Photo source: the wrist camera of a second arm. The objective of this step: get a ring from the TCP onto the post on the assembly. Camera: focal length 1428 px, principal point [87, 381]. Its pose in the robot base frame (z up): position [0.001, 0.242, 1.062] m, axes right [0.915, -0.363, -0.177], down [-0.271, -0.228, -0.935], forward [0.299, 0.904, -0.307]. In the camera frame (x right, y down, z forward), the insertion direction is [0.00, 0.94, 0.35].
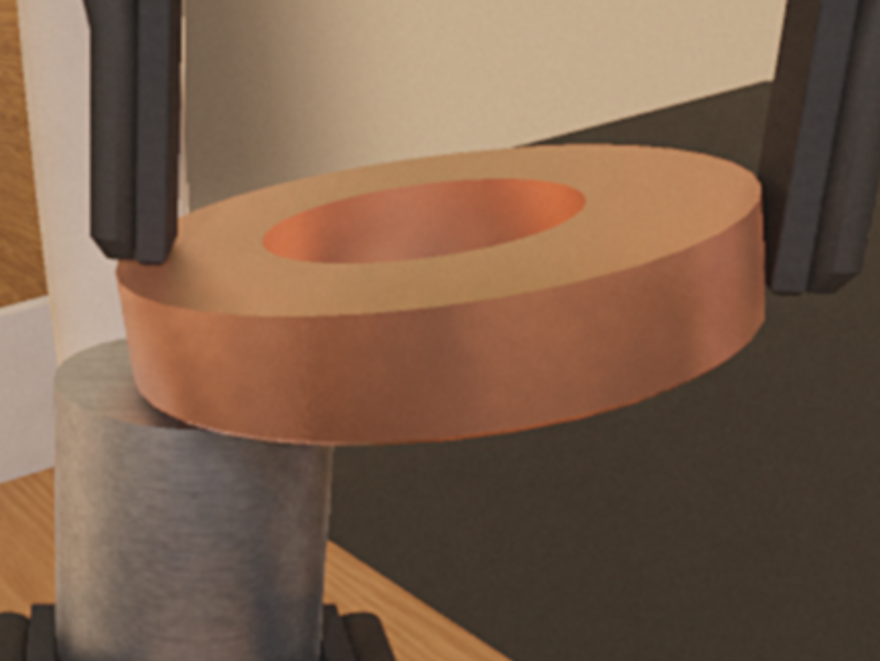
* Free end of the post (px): [194, 377]
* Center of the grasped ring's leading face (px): [431, 328]
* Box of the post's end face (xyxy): [55, 333, 336, 429]
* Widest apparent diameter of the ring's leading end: 631 px
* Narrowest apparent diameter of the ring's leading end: 191 px
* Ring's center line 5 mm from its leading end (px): [425, 268]
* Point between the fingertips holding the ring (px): [454, 266]
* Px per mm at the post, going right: 12.2
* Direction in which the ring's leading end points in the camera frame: [0.18, 0.94, 0.30]
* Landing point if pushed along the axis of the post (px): [427, 381]
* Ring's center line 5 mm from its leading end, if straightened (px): [437, 268]

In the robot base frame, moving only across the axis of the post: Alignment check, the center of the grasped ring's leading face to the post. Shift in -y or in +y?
+y

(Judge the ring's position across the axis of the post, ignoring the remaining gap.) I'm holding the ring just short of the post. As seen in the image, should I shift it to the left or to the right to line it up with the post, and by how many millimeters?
To the left, 18.7 mm

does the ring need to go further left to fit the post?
yes

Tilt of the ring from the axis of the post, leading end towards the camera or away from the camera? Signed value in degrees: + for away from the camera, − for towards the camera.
0

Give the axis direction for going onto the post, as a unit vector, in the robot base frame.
[-0.15, 0.10, -0.98]

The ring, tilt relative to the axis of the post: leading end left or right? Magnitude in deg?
11° right

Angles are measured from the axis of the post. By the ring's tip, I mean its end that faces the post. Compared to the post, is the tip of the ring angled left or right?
Right.

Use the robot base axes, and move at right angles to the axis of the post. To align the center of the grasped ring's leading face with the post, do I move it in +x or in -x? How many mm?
16.8 mm -x

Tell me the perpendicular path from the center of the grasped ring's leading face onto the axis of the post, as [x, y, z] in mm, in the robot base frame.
[-16.8, 7.8, 3.4]

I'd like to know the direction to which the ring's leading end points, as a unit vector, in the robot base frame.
[0.00, 0.00, -1.00]
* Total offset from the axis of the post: 18.9 mm
